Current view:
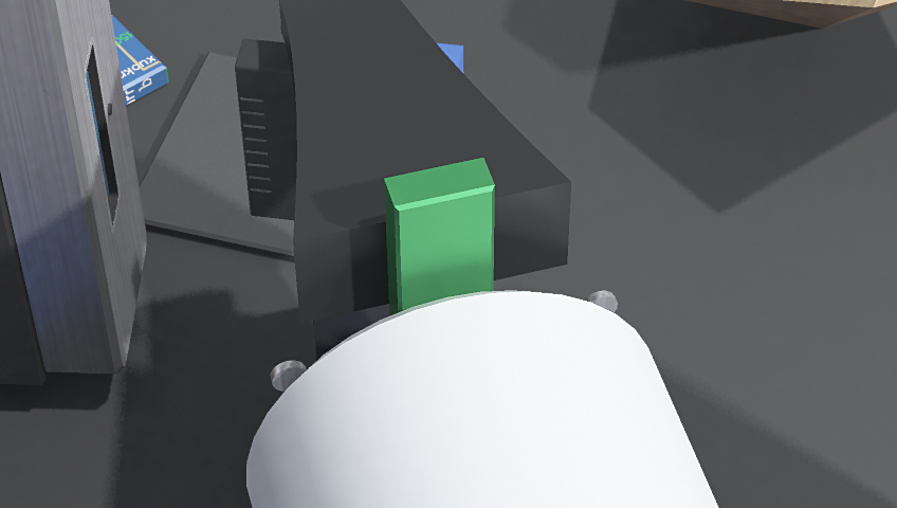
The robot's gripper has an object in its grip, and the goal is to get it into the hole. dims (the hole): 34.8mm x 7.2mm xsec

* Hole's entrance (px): (102, 137)
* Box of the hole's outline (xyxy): [85, 41, 118, 228]
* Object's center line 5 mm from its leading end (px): (277, 132)
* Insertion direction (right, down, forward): [-1.00, -0.03, 0.03]
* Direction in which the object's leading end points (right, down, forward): [-0.99, -0.11, 0.10]
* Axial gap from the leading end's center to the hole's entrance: 22.6 mm
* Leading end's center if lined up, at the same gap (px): (245, 141)
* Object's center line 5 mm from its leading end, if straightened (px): (278, 130)
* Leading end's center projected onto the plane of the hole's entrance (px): (105, 125)

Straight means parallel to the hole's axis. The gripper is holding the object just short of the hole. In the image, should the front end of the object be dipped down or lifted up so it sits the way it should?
down

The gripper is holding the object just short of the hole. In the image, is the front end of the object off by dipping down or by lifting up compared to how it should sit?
up

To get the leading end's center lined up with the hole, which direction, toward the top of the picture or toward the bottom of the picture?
Down

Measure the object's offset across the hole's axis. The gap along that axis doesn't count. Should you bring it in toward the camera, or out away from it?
In toward the camera

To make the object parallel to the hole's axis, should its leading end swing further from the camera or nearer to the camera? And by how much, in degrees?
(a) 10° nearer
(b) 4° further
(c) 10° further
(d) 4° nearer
d

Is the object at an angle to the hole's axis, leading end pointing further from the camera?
Yes

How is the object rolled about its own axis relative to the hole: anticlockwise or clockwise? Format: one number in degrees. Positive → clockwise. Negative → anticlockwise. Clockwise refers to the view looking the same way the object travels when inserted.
0
